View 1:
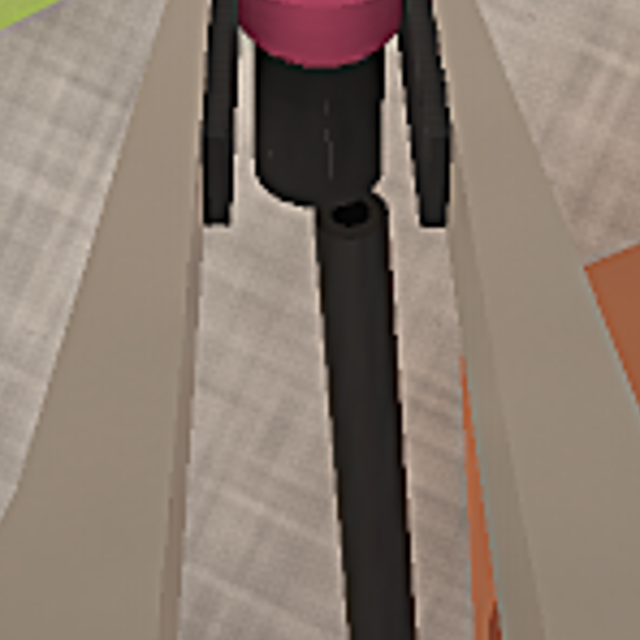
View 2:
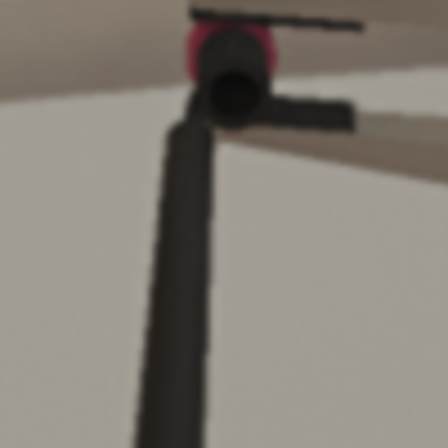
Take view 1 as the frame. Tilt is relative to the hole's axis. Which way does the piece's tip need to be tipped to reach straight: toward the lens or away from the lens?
Away from the lens, by 1.9°.

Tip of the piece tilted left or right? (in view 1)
Left

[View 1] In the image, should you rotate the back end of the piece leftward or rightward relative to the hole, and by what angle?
Leftward, 4.3°

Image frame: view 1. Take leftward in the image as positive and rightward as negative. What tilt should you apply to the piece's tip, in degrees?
-4.3°

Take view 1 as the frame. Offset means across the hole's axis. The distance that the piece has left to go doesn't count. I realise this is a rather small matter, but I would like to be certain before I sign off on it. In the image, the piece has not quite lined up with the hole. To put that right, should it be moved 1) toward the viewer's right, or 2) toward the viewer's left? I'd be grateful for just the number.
2

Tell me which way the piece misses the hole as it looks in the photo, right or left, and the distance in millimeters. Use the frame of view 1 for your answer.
Right, 3.3 millimeters

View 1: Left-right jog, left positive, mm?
3.3 mm

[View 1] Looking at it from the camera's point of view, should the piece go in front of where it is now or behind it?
front

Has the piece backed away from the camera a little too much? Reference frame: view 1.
Yes
